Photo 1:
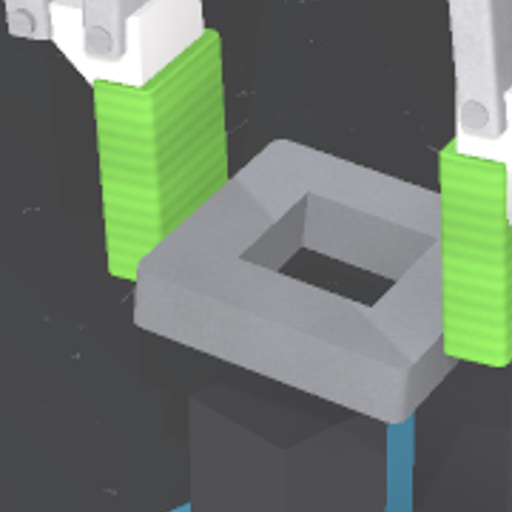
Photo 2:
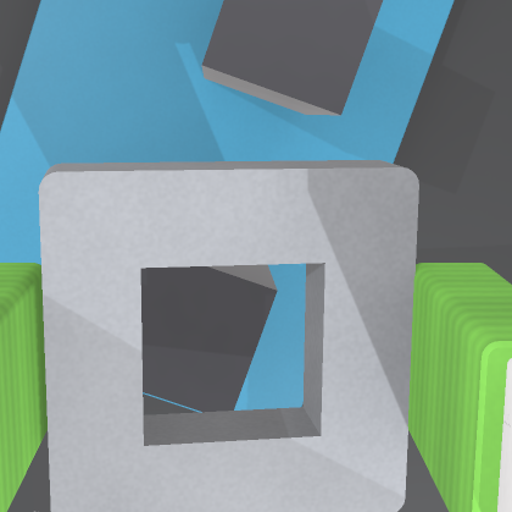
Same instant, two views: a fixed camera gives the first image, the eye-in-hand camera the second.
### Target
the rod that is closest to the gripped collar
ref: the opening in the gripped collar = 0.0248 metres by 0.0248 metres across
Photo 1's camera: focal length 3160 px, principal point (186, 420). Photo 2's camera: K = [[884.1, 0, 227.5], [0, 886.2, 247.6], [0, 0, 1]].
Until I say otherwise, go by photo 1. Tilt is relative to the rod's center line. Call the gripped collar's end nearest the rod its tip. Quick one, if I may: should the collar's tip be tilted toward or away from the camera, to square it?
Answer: Toward
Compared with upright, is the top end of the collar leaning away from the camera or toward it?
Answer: toward
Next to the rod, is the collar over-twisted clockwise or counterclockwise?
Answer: counterclockwise
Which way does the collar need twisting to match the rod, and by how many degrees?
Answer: Clockwise, 19°
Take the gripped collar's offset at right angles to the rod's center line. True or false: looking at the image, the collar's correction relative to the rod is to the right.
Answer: False
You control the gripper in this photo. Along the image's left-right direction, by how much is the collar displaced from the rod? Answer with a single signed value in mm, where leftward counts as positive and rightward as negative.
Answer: -7.4 mm
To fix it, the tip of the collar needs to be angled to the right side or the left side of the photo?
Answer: It needs to be angled to the right side.
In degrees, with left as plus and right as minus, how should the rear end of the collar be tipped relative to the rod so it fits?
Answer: +5°
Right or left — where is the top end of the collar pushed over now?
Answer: It is pushed over to the right.
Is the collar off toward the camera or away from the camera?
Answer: away from the camera
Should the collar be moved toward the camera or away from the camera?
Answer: toward the camera
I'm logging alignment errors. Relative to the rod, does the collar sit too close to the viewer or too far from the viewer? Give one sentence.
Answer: It sits too far from the viewer.
